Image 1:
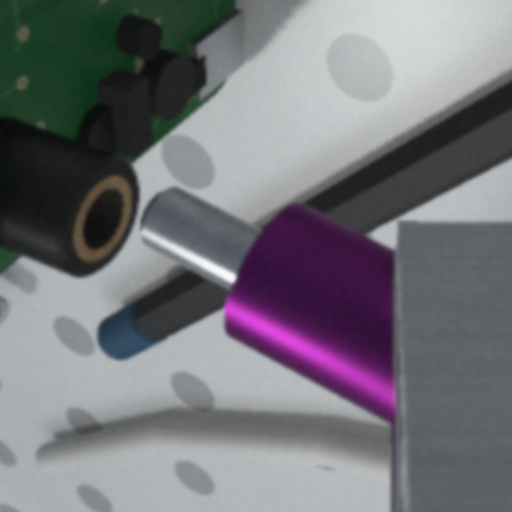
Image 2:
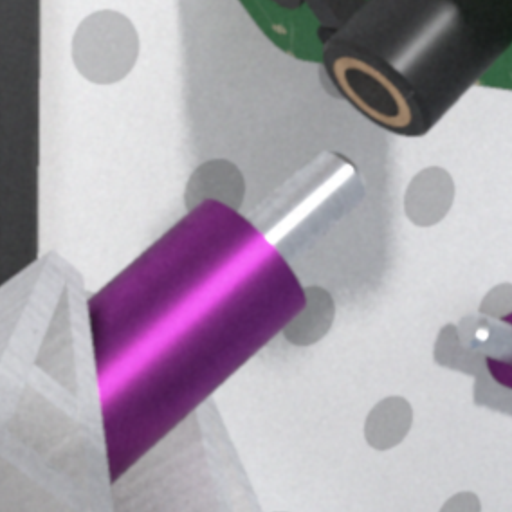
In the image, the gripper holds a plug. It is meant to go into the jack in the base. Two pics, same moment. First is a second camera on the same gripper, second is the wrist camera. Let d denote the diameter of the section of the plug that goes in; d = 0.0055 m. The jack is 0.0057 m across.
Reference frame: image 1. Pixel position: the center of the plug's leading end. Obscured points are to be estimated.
(154, 212)
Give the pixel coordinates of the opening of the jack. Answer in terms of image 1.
(103, 218)
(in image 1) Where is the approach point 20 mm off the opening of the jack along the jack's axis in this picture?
(307, 297)
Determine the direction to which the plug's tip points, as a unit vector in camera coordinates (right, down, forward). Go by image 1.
[-0.88, -0.43, 0.23]
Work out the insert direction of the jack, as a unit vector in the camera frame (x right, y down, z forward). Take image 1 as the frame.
[-0.91, -0.32, 0.28]
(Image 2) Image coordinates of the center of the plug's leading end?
(347, 170)
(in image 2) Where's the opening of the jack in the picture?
(371, 92)
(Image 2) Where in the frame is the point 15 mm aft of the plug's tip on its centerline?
(216, 287)
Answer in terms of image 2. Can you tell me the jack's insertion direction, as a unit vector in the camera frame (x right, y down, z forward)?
[0.70, -0.72, 0.06]
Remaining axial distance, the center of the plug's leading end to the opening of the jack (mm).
6 mm
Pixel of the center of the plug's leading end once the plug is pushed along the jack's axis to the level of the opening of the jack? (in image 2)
(394, 121)
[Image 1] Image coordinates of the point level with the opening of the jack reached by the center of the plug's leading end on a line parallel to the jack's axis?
(96, 190)
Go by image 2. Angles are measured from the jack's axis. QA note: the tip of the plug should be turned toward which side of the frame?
Left
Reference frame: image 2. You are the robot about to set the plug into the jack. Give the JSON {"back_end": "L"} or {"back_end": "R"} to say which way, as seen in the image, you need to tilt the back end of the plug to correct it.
{"back_end": "R"}
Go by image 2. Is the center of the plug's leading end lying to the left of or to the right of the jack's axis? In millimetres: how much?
right, 3 mm
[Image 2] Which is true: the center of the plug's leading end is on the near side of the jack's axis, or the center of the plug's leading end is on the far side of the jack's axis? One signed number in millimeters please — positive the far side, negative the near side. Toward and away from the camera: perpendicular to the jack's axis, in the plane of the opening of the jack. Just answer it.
2
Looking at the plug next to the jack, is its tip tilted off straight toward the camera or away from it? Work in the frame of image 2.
Its tip is tilted off away from the camera.
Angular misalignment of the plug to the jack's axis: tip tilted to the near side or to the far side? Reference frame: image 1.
near side
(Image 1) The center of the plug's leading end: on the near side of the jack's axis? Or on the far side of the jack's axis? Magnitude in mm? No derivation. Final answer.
near side, 3 mm
